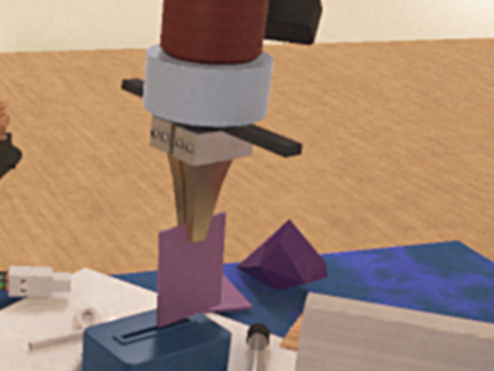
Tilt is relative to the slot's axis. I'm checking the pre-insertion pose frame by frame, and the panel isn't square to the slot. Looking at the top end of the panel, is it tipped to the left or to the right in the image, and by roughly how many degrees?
To the left, about 3°

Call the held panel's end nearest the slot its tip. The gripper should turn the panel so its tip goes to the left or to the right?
So the tip goes to the left.

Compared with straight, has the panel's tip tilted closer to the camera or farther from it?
Farther from the camera.

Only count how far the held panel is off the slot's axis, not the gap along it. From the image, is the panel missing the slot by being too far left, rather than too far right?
No

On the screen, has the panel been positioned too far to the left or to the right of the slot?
It has been positioned too far to the right.

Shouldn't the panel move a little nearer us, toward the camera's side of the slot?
Yes

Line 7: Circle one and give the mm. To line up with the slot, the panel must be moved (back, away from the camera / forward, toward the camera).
Forward, toward the camera, 14.5 mm

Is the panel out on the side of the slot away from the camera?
Yes
